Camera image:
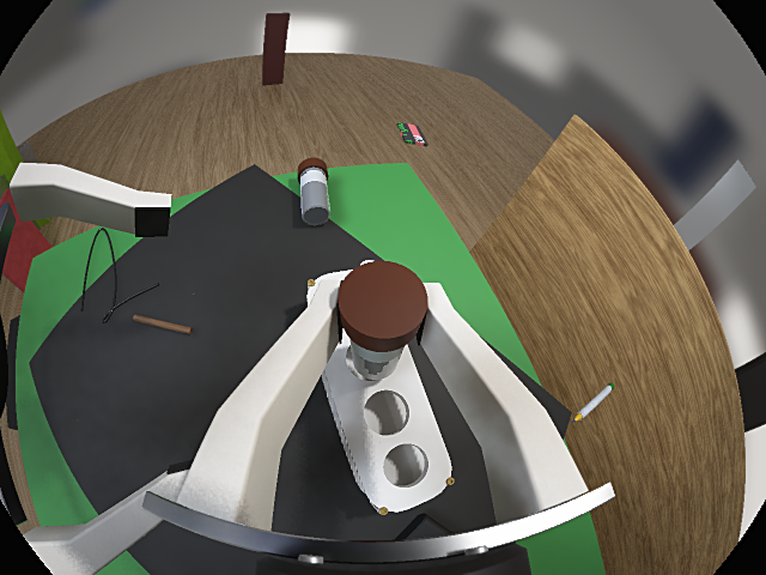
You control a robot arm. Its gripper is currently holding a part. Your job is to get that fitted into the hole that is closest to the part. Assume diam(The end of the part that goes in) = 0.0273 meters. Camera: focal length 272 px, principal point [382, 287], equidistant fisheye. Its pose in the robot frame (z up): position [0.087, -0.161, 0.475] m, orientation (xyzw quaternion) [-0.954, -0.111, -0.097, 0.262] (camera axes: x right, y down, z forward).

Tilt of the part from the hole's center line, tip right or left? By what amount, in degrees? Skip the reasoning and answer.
right, 10°

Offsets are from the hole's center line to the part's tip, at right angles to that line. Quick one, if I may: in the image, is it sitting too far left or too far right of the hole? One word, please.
right

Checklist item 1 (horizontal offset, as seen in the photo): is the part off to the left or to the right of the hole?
Right

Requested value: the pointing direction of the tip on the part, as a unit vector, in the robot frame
[0.19, -0.03, -0.98]

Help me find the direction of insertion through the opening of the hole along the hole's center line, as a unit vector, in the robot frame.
[0.00, 0.00, -1.00]

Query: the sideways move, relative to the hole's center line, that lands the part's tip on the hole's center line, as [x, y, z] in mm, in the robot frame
[-2.8, 1.3, 0.0]

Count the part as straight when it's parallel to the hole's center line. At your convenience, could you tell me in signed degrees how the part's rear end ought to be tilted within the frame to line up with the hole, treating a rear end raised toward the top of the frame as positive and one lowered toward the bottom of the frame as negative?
-3°

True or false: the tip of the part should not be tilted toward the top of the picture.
False

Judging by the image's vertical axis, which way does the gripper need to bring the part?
Up

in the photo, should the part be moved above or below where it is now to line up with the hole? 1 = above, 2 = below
1
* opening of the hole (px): [368, 358]
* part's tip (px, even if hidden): [375, 358]
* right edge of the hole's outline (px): [390, 359]
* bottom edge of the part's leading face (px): [375, 378]
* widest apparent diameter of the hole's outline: 45 px
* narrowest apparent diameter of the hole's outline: 42 px
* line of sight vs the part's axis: 18°
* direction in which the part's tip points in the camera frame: [-0.07, 0.54, 0.84]
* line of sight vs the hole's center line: 18°
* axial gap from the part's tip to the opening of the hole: 8 mm
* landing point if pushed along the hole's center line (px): [372, 361]
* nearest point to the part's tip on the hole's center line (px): [371, 355]
